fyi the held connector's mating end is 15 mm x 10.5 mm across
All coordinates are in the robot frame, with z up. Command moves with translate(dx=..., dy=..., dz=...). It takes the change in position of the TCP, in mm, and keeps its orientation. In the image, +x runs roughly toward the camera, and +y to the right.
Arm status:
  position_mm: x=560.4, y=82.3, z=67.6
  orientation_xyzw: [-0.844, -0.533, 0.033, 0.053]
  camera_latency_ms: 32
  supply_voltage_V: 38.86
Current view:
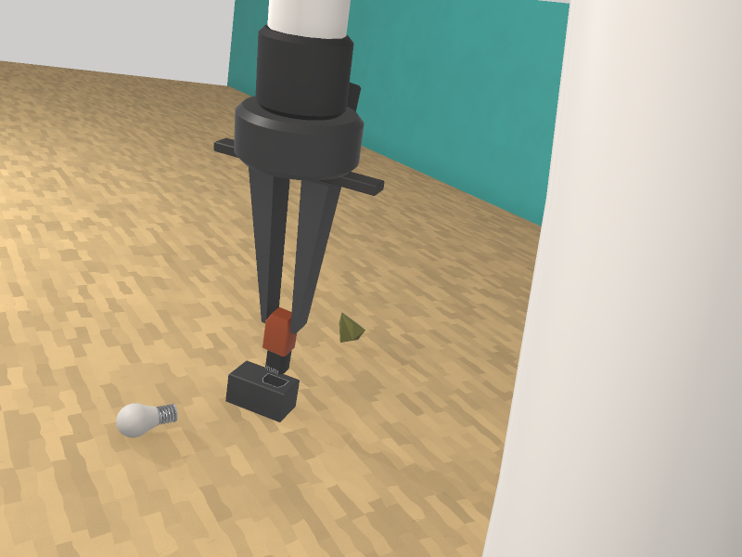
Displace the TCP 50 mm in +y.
translate(dx=0.0, dy=50.0, dz=0.0)
